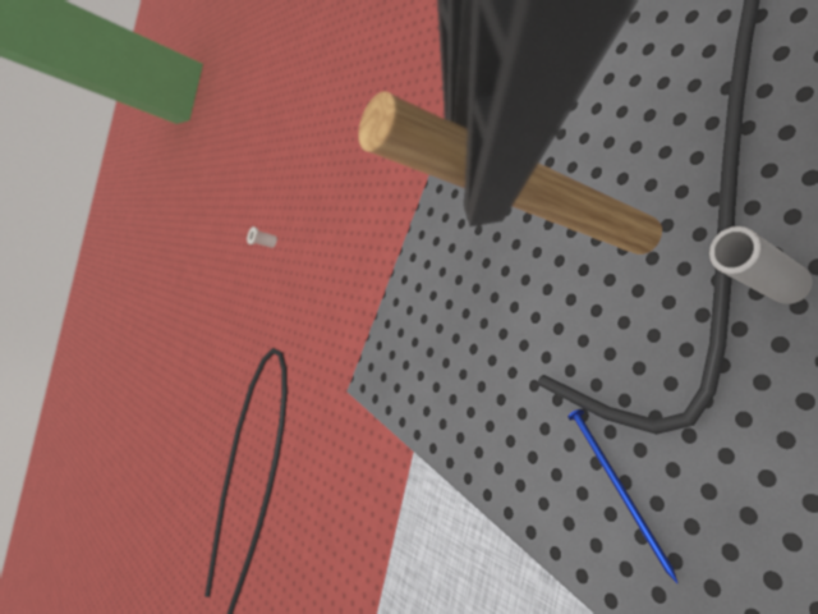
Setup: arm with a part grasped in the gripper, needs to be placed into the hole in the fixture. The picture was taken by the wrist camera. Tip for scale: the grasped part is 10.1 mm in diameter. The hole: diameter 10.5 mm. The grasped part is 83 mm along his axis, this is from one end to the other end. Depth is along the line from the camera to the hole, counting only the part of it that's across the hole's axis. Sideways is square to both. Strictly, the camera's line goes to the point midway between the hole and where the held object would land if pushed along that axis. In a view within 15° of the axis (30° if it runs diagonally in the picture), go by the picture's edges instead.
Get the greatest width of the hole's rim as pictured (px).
41 px

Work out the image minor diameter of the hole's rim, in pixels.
35 px

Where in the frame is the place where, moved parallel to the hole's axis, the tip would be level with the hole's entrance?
(702, 266)

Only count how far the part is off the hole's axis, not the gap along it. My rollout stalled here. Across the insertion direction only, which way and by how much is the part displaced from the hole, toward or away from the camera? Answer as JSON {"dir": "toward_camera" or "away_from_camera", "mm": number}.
{"dir": "away_from_camera", "mm": 5}

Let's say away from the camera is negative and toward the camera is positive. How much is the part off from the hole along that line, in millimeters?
-5 mm

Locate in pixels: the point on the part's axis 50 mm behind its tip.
(508, 177)

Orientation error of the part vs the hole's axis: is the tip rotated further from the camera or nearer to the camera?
nearer

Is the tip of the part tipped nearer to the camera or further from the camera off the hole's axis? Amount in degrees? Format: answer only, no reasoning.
nearer, 2°

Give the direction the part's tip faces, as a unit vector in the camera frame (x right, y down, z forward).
[0.77, 0.16, 0.62]

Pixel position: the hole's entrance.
(733, 249)

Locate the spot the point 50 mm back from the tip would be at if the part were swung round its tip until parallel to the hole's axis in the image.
(519, 169)

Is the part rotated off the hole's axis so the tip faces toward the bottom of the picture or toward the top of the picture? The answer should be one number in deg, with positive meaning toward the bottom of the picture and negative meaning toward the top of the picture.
-3

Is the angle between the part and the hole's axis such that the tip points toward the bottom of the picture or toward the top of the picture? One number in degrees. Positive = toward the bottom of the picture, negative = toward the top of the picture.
-3

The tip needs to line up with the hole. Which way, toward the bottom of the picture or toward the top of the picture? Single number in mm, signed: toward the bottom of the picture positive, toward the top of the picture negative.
-8

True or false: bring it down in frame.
False

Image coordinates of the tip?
(643, 234)
